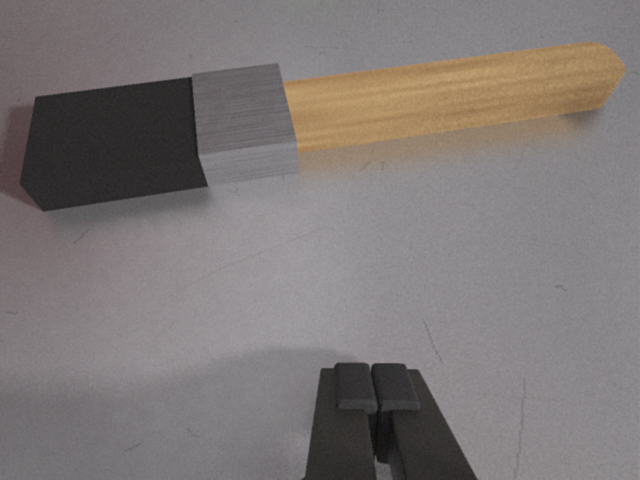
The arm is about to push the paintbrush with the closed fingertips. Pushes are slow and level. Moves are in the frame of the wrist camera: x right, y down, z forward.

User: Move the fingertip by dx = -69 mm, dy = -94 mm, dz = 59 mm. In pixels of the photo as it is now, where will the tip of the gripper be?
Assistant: (143, 50)

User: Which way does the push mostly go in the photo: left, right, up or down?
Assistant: up

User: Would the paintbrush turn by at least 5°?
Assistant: Yes
